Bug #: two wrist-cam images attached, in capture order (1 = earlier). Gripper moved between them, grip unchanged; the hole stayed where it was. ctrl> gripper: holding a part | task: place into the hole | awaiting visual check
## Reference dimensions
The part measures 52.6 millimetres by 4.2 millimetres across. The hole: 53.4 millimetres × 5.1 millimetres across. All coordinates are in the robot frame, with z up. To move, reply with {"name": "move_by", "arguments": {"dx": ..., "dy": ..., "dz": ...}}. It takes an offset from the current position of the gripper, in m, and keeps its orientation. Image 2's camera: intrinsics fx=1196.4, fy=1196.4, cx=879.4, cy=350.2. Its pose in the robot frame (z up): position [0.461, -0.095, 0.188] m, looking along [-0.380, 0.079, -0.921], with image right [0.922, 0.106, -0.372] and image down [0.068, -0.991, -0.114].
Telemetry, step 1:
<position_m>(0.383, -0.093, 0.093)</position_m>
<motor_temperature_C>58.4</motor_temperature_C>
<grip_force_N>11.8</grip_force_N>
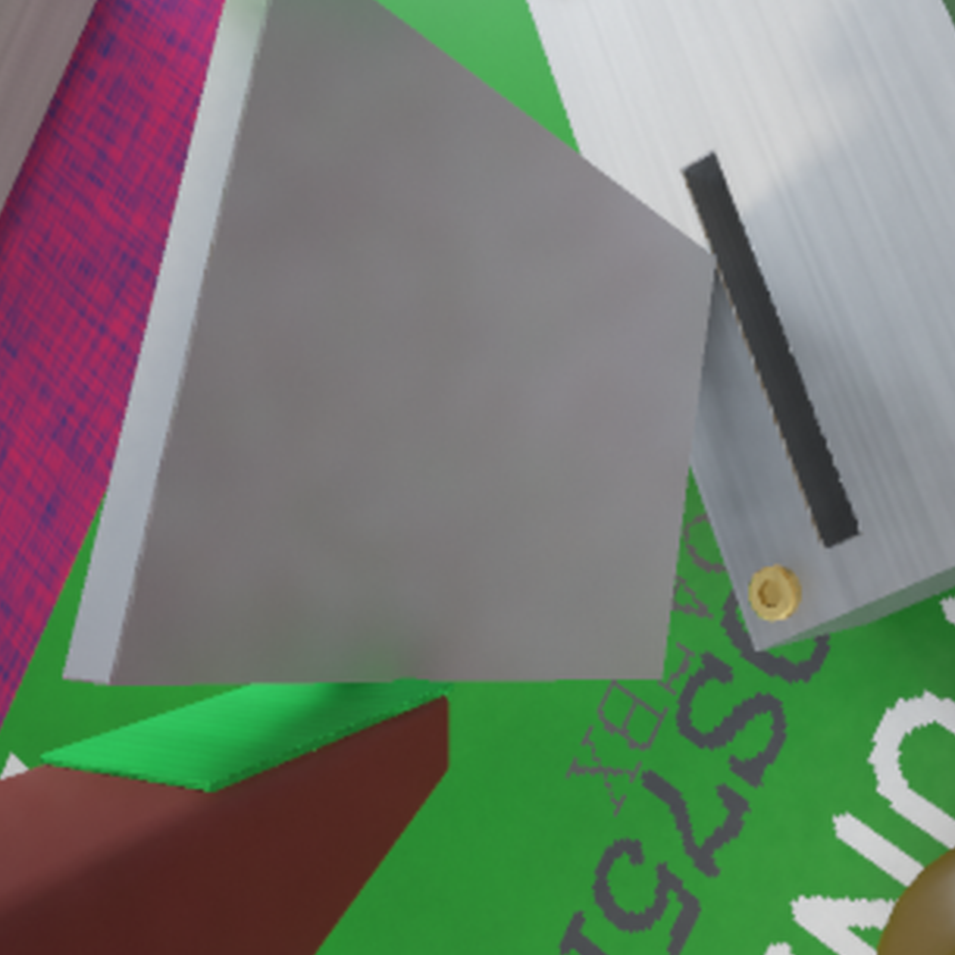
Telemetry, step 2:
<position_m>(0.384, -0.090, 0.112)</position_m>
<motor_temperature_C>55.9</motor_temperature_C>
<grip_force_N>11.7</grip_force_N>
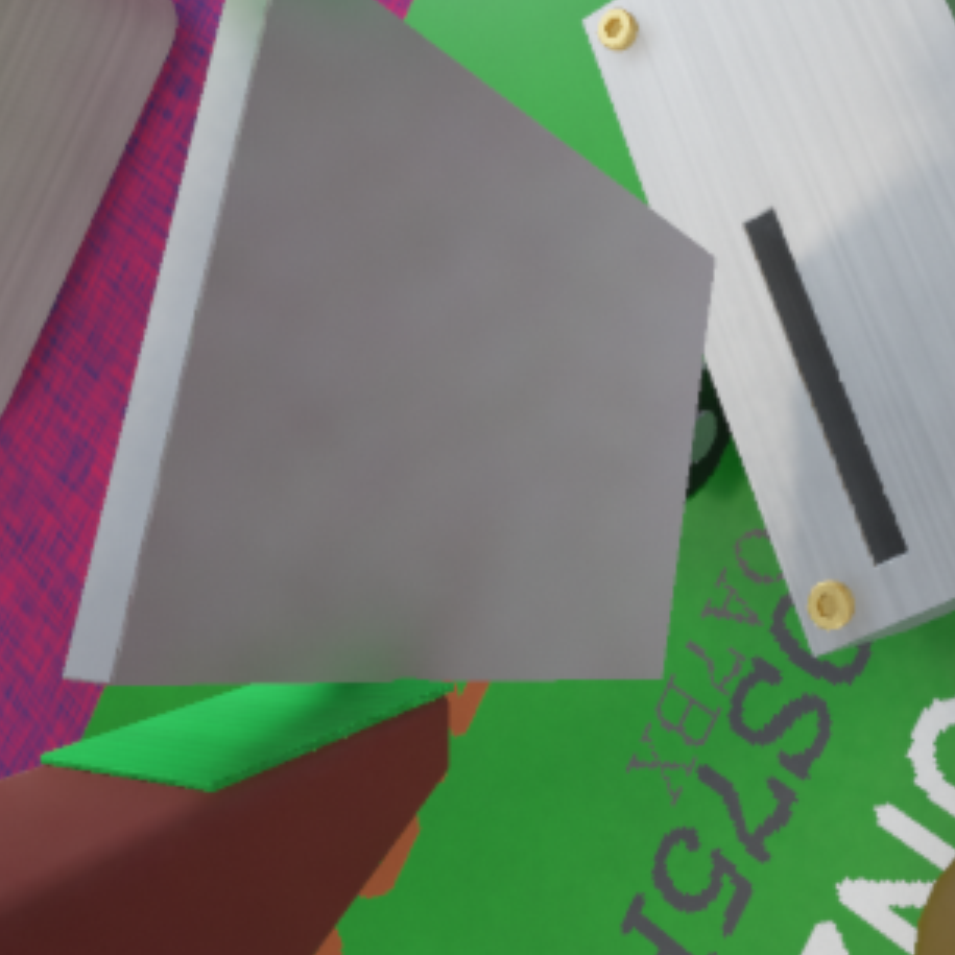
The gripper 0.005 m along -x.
{"name": "move_by", "arguments": {"dx": -0.005, "dy": 0.000, "dz": 0.000}}
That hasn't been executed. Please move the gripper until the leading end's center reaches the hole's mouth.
{"name": "move_by", "arguments": {"dx": 0.008, "dy": 0.013, "dz": -0.023}}
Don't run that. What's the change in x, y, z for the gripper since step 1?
(0.001, 0.003, 0.019)
